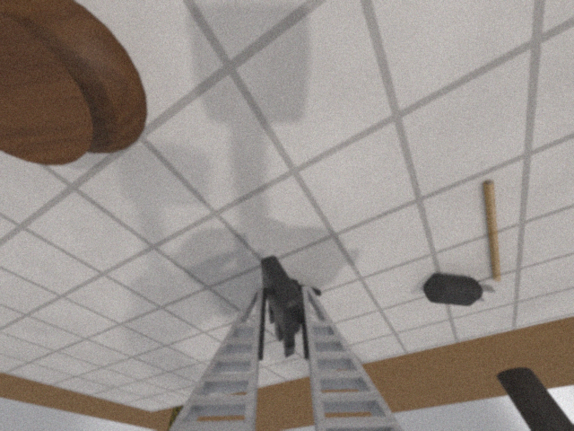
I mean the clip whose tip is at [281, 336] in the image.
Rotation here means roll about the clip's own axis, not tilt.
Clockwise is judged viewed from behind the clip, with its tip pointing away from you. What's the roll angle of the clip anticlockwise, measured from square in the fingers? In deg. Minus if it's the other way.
+24

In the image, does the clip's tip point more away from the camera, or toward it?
away
